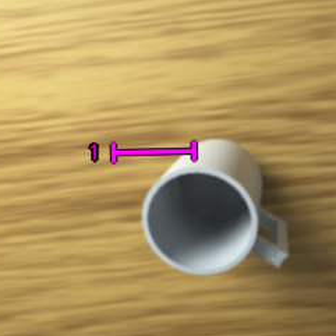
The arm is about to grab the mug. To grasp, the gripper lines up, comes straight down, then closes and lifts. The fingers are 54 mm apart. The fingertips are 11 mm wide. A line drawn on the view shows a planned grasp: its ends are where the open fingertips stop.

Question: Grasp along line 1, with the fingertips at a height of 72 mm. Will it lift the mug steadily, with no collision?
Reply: No.
